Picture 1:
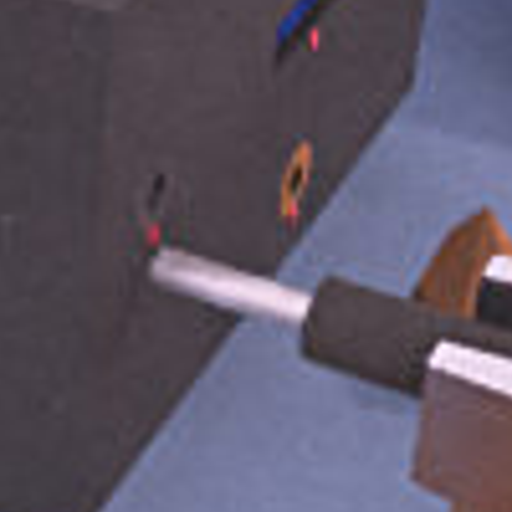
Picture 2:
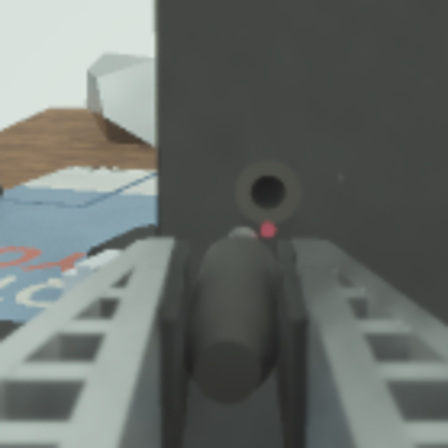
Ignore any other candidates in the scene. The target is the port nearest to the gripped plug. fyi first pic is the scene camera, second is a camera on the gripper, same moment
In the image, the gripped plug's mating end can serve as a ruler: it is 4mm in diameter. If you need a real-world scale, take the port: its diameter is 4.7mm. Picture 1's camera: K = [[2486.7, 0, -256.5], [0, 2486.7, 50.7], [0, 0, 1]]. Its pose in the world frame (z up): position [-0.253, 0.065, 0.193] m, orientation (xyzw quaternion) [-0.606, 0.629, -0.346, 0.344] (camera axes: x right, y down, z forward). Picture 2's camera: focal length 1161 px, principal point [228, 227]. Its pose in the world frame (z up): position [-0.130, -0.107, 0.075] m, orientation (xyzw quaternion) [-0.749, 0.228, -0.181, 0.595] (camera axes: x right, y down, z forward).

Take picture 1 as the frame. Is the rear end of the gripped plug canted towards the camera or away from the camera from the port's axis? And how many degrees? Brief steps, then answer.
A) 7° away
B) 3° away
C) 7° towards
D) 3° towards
If it were straight, the gripped plug would be seen about 73° from end-on
It's seen about 70° from end-on
Its rear end leans 73 - 70 = 3° towards the camera, so its tip points away from the camera
Answer: D

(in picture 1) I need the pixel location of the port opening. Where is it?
[155, 193]

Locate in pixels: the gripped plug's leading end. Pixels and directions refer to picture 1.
[154, 263]

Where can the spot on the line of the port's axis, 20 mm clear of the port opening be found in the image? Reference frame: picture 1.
[339, 252]

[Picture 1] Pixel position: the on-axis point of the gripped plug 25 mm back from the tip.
[383, 339]

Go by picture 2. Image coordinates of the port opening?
[268, 192]

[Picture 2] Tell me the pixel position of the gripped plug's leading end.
[242, 240]

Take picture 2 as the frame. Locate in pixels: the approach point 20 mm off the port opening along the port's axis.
[273, 225]

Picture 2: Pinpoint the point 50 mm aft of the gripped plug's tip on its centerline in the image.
[229, 352]

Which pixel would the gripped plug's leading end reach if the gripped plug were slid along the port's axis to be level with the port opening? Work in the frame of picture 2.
[242, 236]

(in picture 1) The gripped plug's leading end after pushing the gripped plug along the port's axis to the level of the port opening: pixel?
[137, 257]

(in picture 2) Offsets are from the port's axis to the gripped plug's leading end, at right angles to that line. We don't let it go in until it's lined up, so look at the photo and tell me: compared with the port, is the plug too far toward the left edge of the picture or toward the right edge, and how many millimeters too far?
Toward the left edge, 3.4 mm

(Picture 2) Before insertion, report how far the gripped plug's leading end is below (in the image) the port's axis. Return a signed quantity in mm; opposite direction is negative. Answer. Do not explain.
6.2

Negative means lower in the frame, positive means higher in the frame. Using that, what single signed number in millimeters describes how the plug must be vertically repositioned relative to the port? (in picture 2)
+6.2 mm
